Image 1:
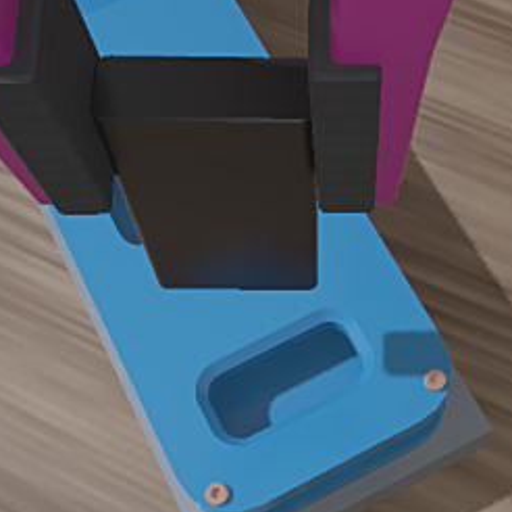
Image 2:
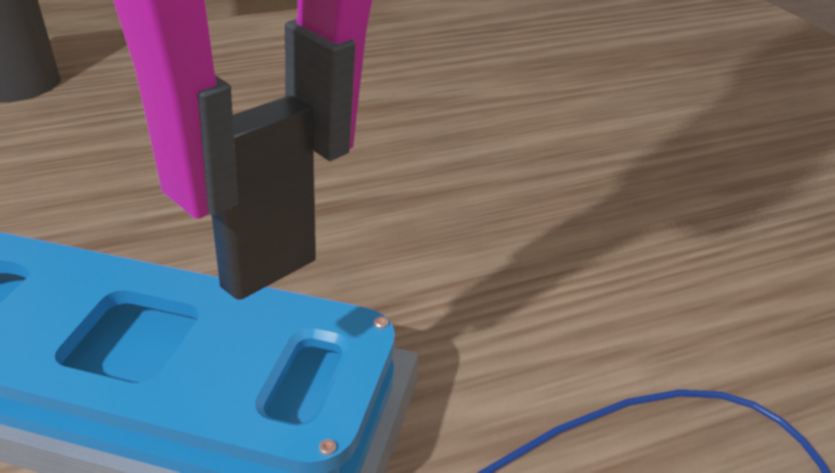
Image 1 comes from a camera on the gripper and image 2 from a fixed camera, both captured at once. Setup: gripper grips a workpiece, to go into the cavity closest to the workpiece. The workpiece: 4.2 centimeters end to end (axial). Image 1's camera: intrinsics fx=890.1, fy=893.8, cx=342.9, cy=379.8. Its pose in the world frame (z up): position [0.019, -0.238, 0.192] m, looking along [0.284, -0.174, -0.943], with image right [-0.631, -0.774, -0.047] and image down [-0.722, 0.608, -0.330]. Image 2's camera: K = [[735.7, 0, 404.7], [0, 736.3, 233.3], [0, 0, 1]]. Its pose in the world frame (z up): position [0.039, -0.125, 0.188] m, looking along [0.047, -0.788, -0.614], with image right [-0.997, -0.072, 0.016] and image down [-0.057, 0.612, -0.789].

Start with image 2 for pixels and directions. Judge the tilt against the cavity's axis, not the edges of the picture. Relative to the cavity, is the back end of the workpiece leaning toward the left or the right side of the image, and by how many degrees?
Toward the right side, 3 degrees
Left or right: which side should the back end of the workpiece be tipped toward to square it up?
Left
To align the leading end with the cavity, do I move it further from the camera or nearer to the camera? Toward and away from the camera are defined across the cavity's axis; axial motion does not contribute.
Nearer
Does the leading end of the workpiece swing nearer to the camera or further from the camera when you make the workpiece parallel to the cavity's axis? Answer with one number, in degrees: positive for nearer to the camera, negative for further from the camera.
-3
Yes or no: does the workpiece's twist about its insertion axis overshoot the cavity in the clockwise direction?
Yes
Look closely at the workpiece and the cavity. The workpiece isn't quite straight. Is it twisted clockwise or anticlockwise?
clockwise
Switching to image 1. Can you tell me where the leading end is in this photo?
(238, 265)
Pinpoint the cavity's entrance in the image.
(284, 375)
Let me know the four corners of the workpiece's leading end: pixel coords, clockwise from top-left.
(161, 239), (318, 241), (318, 291), (156, 289)
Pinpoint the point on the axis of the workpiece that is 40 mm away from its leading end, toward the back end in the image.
(206, 100)
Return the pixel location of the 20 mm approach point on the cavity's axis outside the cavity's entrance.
(272, 335)
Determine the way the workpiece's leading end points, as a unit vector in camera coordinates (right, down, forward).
[-0.02, 0.34, 0.94]
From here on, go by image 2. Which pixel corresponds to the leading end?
(269, 272)
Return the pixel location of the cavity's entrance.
(304, 373)
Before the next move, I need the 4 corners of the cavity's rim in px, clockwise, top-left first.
(300, 330), (346, 340), (308, 422), (257, 410)
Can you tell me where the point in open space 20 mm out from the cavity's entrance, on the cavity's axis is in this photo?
(298, 321)
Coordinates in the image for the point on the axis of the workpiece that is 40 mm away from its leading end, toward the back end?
(259, 125)
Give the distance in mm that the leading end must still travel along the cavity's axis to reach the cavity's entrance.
36 mm
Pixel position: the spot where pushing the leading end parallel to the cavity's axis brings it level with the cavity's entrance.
(282, 370)
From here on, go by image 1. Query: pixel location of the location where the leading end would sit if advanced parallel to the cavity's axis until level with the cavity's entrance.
(268, 349)
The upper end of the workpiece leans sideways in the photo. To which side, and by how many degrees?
Right, 4°
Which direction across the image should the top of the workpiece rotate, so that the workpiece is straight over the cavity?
Left
